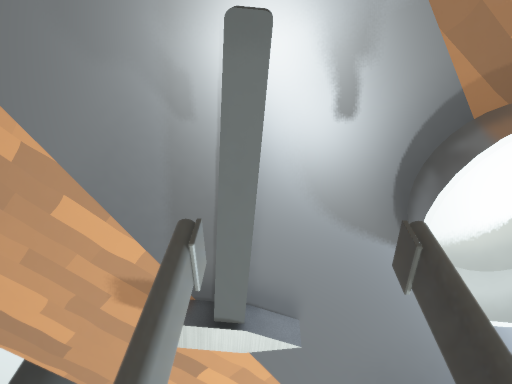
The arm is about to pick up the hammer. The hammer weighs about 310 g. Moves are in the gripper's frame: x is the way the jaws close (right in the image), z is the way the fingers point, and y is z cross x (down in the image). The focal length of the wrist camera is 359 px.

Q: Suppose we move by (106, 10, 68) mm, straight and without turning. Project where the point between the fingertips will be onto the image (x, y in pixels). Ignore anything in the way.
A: (499, 177)

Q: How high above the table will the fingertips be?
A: 14 mm

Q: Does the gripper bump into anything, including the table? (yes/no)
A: yes

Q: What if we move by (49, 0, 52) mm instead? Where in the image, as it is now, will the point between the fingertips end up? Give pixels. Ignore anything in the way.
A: (398, 173)

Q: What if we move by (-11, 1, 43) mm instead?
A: (268, 185)
